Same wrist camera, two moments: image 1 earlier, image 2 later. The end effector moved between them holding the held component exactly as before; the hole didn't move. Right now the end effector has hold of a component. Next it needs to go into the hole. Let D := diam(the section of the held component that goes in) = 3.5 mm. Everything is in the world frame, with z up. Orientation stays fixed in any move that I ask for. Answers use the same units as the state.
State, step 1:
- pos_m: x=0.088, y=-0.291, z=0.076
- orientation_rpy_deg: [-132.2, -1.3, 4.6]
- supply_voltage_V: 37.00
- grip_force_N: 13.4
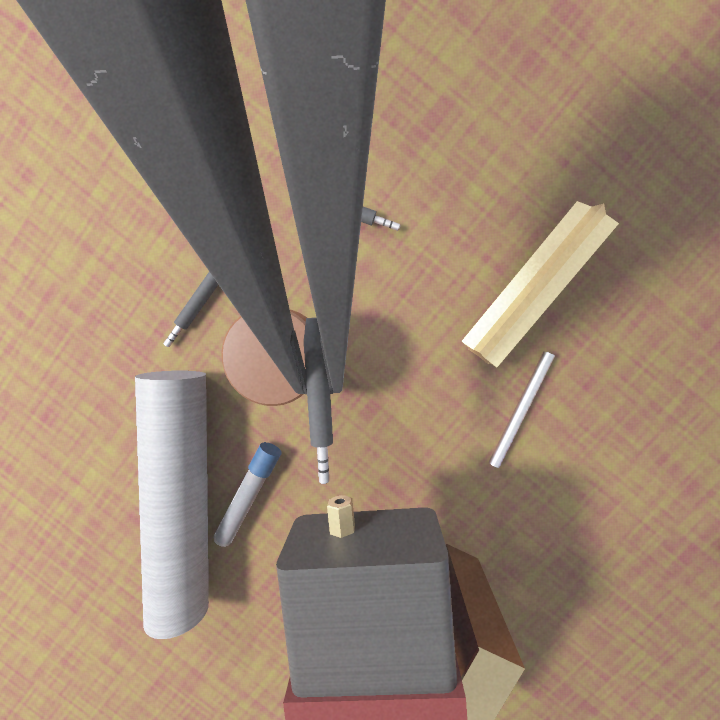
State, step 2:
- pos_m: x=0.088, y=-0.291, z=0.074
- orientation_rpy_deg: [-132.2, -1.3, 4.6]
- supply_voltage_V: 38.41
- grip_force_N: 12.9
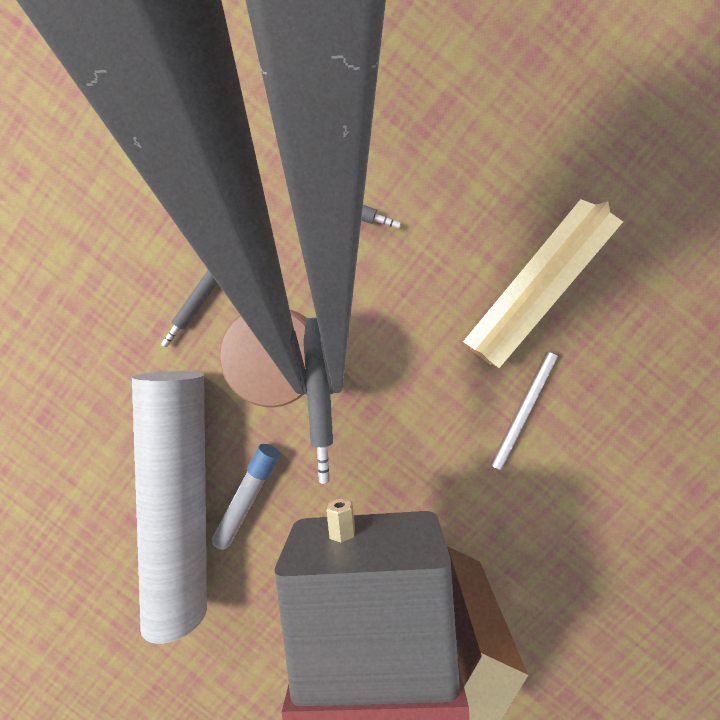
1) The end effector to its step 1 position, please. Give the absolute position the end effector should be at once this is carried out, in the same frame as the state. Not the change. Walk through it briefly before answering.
Now at x=0.088, y=-0.291, z=0.074
Move by x=0.000, y=0.000, z=0.002
x: 0.088 + 0.000 = 0.088
y: -0.291 + 0.000 = -0.291
z: 0.074 + 0.002 = 0.076
Answer: x=0.088, y=-0.291, z=0.076
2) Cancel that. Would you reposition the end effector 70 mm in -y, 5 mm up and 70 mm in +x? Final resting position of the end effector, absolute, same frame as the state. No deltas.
x=0.158, y=-0.361, z=0.079
